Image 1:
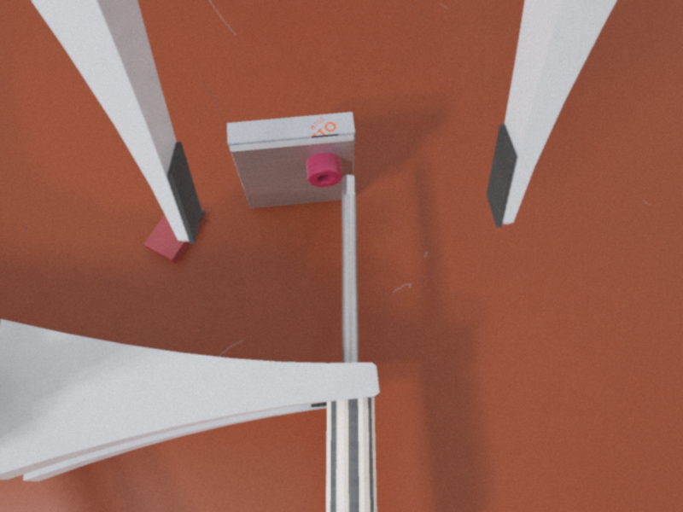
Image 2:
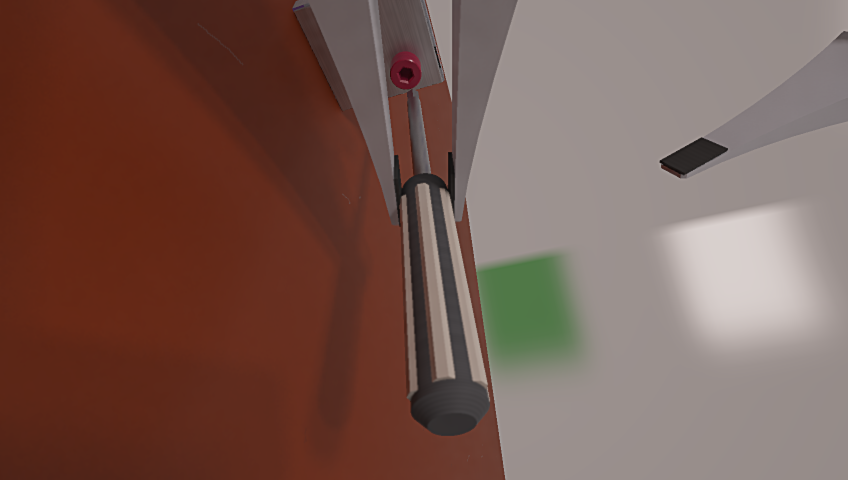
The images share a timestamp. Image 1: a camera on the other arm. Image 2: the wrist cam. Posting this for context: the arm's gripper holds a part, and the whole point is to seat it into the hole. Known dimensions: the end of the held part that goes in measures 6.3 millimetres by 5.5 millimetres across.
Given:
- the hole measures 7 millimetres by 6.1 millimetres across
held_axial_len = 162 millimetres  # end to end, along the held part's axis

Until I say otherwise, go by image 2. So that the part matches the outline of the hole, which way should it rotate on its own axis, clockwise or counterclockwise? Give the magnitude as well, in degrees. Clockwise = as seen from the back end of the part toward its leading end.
14° counterclockwise

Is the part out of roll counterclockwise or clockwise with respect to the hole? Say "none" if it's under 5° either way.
clockwise
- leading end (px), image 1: (349, 177)
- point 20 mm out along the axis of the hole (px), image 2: (405, 96)
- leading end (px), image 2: (412, 94)
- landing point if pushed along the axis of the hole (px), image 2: (412, 94)

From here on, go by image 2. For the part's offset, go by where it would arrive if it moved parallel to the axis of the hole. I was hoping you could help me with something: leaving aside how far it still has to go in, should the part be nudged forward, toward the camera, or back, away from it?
forward
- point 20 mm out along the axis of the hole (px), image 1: (329, 222)
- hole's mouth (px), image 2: (405, 75)
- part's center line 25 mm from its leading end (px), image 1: (349, 230)
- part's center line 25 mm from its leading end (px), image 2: (415, 116)
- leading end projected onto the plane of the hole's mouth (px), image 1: (349, 176)
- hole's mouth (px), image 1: (325, 179)

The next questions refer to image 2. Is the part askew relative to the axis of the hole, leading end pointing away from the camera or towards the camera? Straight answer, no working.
away
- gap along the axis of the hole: 0.5 mm

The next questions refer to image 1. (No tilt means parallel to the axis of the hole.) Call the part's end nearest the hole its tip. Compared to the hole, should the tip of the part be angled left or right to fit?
Left.

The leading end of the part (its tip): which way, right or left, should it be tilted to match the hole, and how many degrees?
Left, 6°
